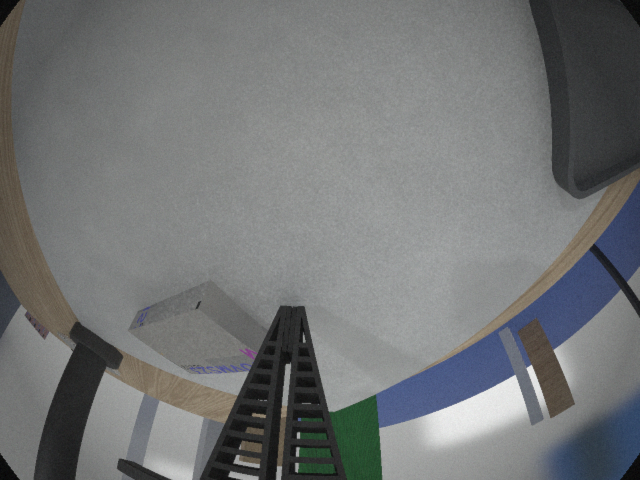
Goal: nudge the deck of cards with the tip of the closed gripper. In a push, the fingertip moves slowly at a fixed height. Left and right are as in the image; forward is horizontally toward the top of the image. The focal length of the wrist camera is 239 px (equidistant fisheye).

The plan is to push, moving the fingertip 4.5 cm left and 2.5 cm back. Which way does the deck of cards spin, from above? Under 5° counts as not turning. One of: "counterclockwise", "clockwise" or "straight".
straight
